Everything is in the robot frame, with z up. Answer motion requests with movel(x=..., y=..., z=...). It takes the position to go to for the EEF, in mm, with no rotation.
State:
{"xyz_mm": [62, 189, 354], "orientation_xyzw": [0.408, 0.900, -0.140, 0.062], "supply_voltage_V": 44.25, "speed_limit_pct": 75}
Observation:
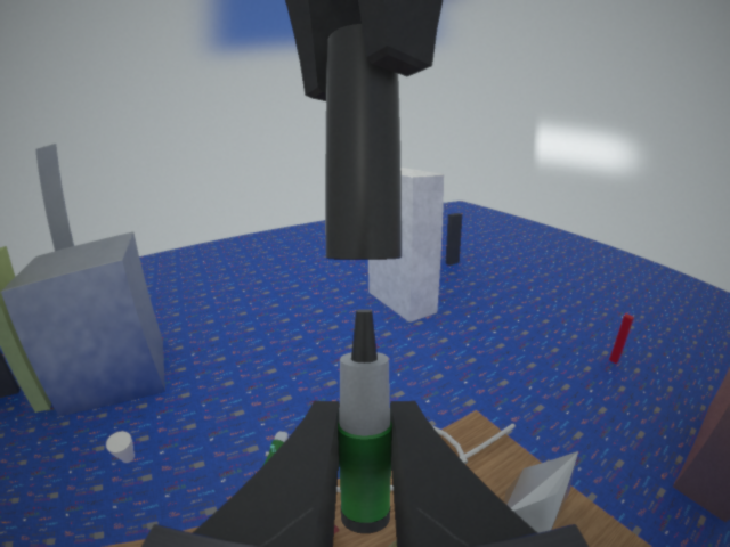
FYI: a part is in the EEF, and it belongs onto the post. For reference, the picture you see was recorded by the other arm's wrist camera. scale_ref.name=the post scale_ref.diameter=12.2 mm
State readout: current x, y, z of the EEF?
[62, 189, 354]
